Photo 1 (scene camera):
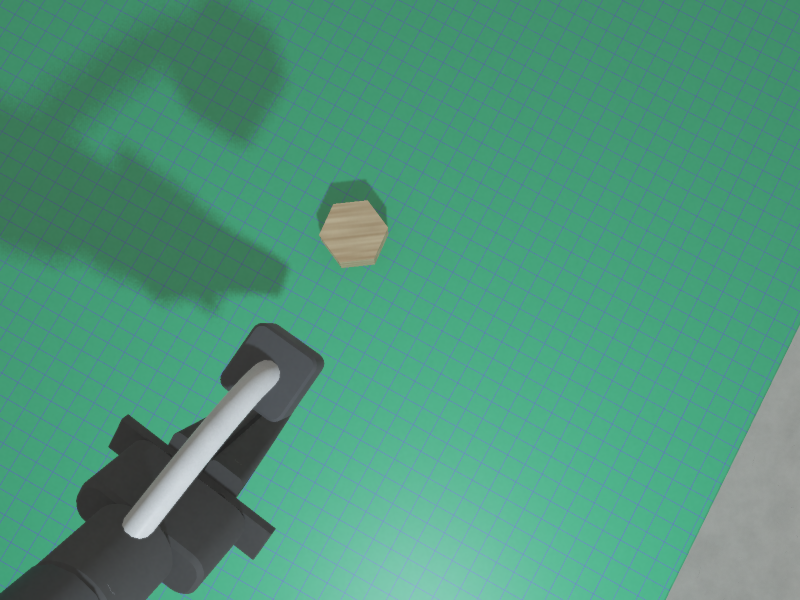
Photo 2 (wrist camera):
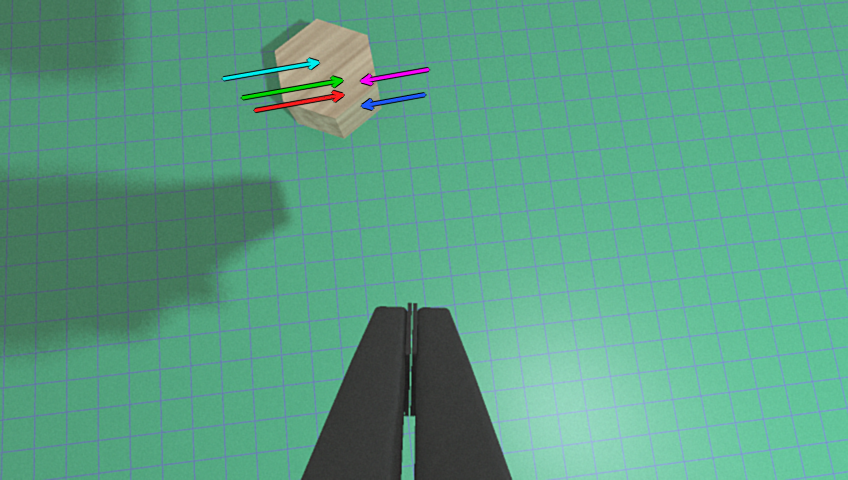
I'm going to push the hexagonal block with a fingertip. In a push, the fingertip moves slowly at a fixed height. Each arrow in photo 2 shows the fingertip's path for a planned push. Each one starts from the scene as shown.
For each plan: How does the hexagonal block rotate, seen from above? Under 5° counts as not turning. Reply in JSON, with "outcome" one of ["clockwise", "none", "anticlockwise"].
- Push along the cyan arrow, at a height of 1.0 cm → {"outcome": "clockwise"}
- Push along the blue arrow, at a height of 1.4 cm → {"outcome": "clockwise"}
